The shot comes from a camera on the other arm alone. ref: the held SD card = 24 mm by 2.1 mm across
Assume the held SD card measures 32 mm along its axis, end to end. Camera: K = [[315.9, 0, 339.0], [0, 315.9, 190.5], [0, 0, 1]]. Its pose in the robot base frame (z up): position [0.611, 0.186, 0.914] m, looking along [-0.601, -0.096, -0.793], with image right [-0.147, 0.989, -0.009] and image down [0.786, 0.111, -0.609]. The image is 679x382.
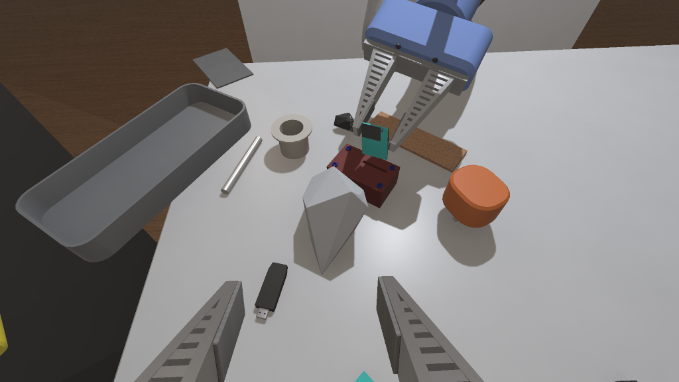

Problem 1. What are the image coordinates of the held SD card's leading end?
(374, 156)
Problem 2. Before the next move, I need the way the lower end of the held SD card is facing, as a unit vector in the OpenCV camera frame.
[0.06, 0.72, 0.69]
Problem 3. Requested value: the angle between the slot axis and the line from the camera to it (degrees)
42
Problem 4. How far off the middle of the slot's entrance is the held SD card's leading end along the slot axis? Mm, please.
13.0 mm
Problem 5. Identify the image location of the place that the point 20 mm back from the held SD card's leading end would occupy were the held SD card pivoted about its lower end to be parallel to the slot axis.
(376, 139)
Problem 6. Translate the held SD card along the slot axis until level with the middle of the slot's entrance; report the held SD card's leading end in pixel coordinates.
(373, 166)
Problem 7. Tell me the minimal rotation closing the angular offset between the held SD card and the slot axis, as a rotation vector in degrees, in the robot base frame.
[-4, 8, 0]
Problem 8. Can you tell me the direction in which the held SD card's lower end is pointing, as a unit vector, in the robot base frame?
[0.14, 0.08, -0.99]
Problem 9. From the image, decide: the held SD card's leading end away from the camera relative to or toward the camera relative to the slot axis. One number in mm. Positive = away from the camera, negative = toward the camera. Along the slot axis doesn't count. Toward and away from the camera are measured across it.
0.5
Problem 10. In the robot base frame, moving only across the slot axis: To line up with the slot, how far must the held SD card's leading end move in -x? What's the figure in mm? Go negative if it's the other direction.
-0.5
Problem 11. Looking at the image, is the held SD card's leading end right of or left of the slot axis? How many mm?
1.1 mm left
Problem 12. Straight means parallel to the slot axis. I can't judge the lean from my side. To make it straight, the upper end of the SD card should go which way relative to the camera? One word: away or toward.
toward
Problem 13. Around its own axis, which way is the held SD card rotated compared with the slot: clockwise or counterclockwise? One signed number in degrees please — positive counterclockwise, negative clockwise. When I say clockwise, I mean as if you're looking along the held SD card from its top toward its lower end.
4
